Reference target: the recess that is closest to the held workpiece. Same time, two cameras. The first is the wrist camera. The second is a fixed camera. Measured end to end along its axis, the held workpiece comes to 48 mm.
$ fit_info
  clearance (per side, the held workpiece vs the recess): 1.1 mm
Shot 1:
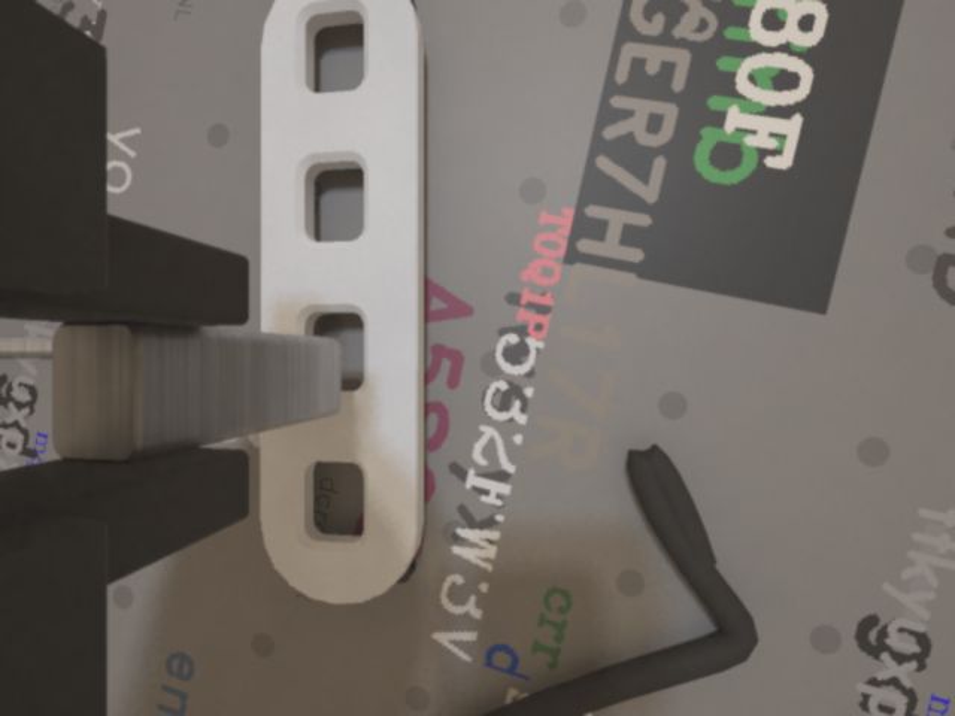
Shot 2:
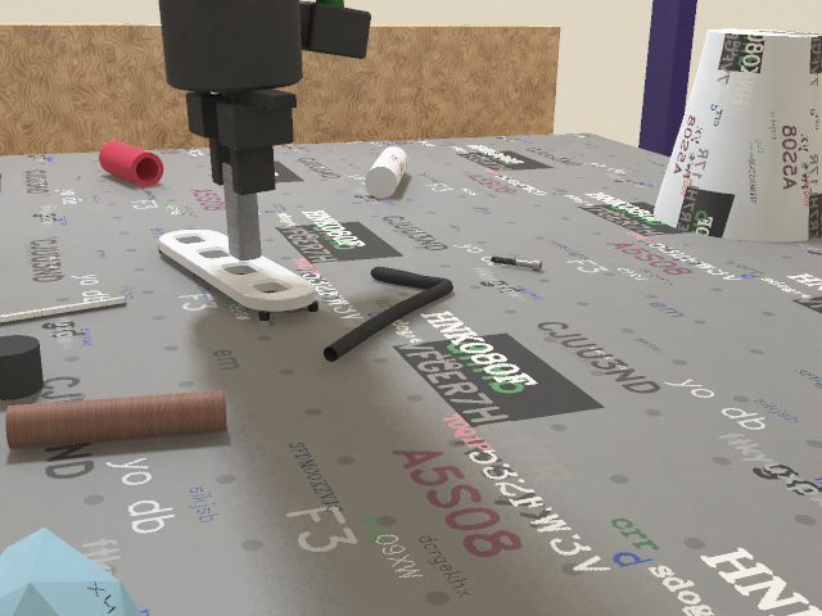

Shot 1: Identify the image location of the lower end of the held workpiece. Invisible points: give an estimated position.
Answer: [315, 376]

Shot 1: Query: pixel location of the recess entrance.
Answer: [330, 351]

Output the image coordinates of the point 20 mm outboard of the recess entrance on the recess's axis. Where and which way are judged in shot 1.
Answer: [281, 350]

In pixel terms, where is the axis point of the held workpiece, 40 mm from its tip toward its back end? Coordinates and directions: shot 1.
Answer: [149, 388]

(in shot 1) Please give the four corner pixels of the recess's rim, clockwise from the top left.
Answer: [301, 311], [361, 310], [361, 392], [301, 392]

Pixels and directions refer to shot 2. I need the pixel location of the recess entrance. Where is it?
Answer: [241, 268]

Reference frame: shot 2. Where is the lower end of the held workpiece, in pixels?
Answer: [245, 256]

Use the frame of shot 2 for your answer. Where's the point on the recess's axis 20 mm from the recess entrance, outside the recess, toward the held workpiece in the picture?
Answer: [240, 230]

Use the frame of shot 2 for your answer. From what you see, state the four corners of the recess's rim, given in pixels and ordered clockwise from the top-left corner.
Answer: [221, 265], [246, 261], [261, 270], [235, 274]

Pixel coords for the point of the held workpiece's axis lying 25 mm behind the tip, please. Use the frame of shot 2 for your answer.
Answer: [241, 208]

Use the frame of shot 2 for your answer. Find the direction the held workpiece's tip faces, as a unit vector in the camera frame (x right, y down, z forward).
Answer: [0.02, 0.94, 0.35]

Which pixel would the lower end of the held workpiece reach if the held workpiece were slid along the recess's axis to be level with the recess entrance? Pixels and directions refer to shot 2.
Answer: [245, 270]

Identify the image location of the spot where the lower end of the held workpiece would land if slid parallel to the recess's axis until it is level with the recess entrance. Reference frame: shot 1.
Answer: [331, 375]

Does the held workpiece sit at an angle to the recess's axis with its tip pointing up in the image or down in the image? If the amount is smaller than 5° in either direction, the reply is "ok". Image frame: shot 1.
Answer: ok

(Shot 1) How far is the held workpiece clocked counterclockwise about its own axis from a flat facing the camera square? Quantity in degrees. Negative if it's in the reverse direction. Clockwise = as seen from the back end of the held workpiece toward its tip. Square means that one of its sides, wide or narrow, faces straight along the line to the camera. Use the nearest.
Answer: -4

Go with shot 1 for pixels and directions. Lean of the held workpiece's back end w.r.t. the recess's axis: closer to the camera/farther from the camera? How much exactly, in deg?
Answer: farther, 3°

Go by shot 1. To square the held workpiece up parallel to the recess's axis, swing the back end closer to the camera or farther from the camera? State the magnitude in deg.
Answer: closer, 3°

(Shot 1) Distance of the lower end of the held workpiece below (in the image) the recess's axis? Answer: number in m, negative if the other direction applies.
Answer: 0.005

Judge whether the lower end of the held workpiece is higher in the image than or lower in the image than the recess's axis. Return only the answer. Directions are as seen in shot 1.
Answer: lower

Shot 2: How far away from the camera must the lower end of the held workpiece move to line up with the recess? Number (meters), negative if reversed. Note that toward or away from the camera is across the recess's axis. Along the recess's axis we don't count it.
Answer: 0.005

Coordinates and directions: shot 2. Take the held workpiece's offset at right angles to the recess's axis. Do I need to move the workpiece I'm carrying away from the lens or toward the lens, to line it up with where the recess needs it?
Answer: I need to move it away from the lens.
